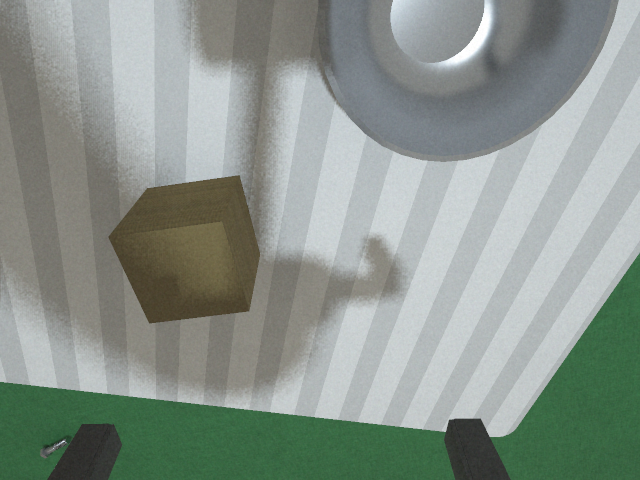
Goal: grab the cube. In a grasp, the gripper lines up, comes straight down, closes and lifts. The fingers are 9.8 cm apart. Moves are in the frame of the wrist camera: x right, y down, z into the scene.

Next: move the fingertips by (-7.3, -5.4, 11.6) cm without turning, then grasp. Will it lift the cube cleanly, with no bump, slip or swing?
Yes.

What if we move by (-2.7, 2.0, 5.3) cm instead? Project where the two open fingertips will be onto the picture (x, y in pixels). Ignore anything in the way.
(113, 422) and (344, 419)

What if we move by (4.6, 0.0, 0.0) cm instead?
(271, 434) and (597, 429)

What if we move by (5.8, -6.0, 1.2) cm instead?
(315, 233) and (613, 230)

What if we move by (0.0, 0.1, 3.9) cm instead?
(166, 391) and (416, 388)
